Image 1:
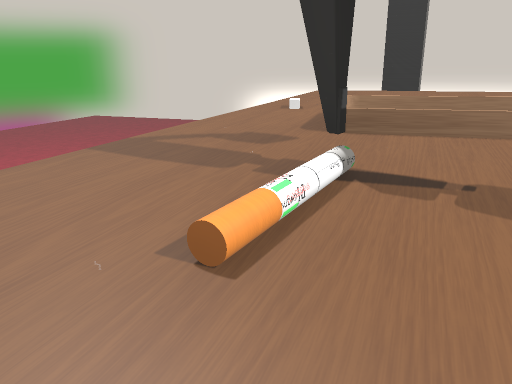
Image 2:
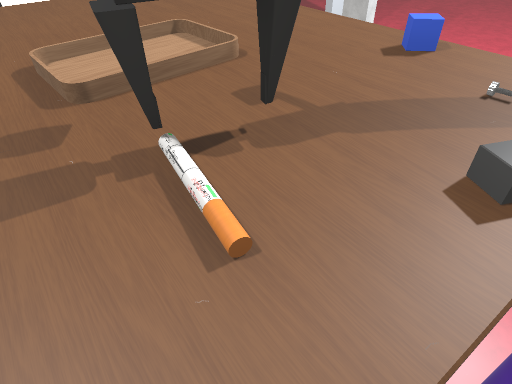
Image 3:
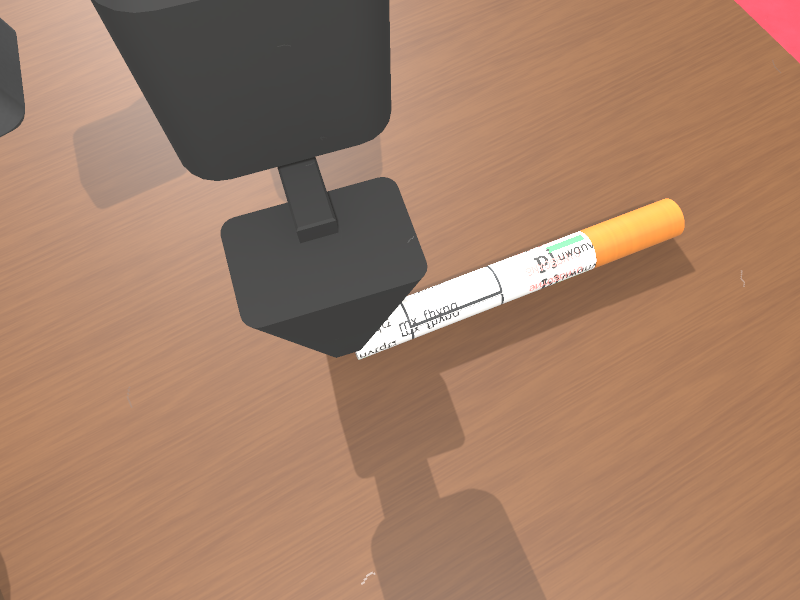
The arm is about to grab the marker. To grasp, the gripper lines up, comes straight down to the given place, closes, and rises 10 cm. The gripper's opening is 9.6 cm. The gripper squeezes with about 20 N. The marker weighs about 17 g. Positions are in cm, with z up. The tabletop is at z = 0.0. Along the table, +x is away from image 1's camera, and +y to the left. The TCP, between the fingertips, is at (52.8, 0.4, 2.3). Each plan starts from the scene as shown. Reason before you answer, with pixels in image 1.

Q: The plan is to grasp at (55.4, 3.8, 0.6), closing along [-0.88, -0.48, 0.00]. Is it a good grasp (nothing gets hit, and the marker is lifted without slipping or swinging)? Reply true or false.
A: Open fingertips: (306, 147) and (413, 178)
Their height above the table: 0.6 cm
Way in: clear.
The fingers overlap it by 0.9 cm from their tips.
They only catch its edge, so the first finger pushes it aside.
Answer: false

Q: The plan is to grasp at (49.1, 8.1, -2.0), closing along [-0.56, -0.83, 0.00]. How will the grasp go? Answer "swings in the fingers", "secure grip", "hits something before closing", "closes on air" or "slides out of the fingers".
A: Open fingertips: (214, 222) and (387, 267)
Their height above the table: -2.0 cm
Way in: a finger hits the table at (388, 228).
Answer: hits something before closing
